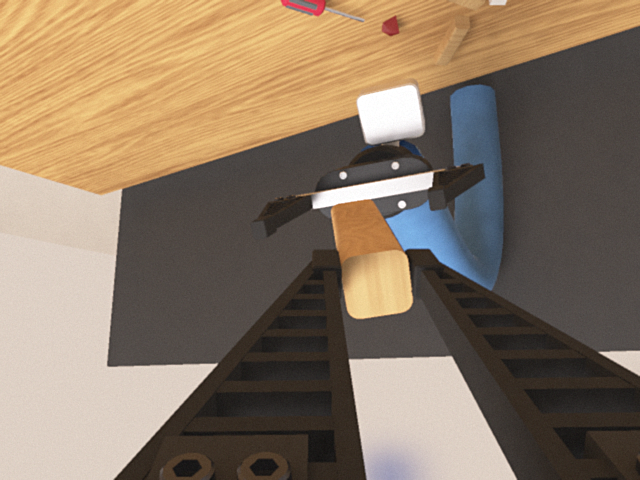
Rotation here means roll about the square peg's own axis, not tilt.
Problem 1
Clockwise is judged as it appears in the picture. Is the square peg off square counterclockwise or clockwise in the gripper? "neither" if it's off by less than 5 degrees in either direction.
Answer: Counterclockwise
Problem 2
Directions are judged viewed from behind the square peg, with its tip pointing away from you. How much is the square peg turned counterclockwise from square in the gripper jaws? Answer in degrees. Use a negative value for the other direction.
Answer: +8.7
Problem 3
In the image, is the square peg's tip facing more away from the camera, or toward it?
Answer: Away
